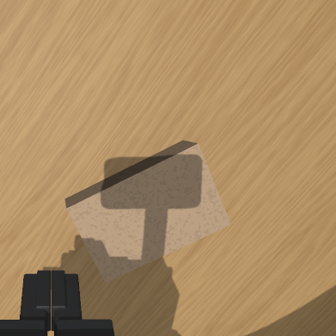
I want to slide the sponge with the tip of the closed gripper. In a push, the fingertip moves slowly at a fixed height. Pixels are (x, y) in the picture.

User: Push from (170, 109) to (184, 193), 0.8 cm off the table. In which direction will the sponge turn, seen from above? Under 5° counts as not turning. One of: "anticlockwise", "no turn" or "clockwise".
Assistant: clockwise
